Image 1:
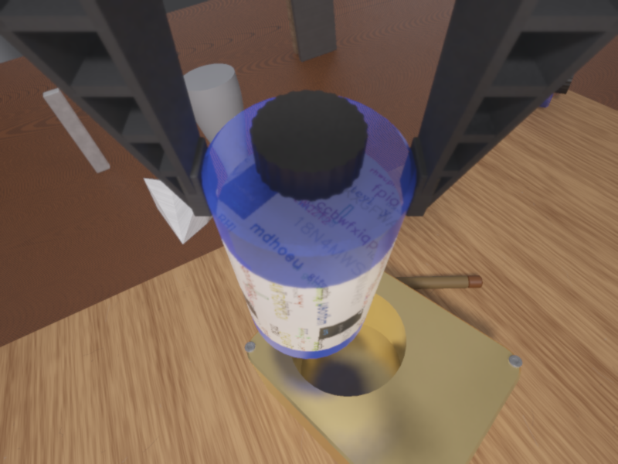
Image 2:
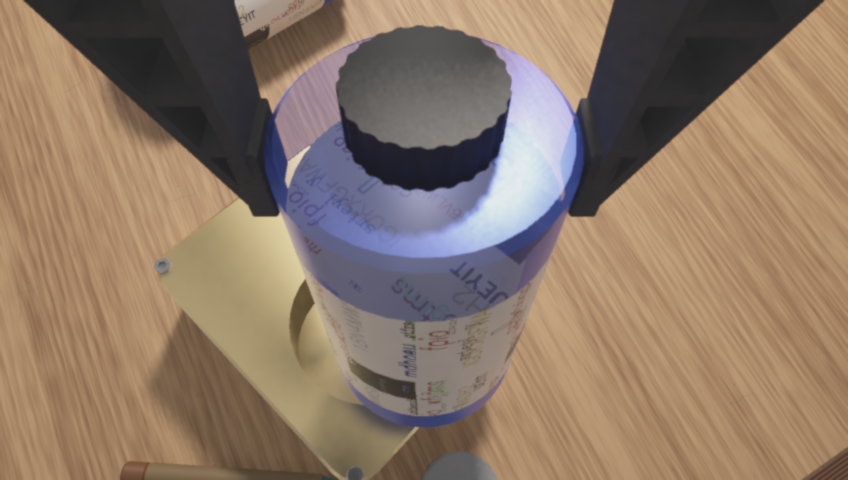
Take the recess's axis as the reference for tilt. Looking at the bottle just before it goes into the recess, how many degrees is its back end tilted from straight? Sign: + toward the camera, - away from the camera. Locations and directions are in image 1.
+11°
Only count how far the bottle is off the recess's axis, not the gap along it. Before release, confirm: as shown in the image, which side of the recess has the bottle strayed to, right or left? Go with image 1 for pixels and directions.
Left
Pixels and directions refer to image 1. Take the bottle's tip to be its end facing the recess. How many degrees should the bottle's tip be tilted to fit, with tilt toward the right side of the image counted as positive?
6°
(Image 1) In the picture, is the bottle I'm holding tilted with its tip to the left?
Yes
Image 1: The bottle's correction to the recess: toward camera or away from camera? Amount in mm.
Toward camera, 15 mm.
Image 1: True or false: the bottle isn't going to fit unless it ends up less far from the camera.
True
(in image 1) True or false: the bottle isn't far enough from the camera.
False
